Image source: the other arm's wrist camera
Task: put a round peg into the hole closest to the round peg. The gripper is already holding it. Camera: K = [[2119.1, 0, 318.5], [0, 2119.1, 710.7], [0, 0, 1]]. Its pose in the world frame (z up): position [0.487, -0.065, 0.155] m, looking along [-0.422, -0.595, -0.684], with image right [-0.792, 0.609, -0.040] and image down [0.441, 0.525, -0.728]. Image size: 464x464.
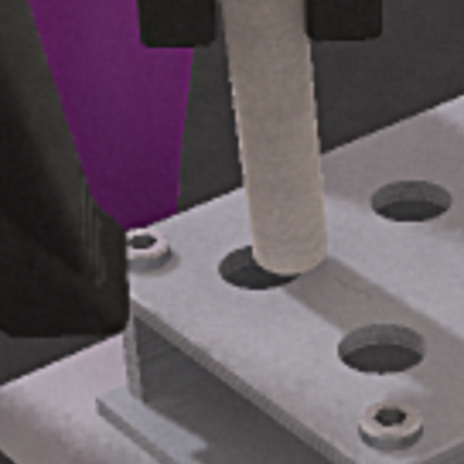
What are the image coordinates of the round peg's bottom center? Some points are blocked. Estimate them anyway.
(291, 256)
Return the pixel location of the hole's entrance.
(260, 266)
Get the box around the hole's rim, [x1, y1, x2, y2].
[218, 244, 303, 289]
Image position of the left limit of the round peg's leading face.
(264, 258)
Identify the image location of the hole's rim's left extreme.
(218, 269)
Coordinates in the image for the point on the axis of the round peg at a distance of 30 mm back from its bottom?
(266, 29)
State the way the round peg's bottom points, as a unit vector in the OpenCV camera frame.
[0.07, 0.59, 0.80]
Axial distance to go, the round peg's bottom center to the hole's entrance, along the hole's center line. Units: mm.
1 mm
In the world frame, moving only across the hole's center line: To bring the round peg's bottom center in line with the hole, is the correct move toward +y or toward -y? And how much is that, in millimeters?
-y, 2 mm
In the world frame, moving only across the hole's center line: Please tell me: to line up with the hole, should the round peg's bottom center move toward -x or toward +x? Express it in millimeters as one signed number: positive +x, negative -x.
3
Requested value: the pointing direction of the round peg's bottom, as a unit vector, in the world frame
[-0.14, -0.12, -0.98]
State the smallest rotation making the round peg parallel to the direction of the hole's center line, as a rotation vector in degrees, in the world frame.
[7, -8, 0]
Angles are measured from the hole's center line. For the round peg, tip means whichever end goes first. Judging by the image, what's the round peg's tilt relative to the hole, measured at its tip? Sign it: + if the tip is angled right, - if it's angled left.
2°
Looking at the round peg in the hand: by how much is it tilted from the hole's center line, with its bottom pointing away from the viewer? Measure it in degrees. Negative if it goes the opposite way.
10
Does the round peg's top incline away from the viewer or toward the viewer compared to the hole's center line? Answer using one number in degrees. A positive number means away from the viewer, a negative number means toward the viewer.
-10
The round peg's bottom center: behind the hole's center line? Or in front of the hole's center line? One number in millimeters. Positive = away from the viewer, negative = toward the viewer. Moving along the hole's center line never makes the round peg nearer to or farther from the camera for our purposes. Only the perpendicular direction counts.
0
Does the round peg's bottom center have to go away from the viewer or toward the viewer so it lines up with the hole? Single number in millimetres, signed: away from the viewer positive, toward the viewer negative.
0
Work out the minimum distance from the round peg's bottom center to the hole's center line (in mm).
4 mm
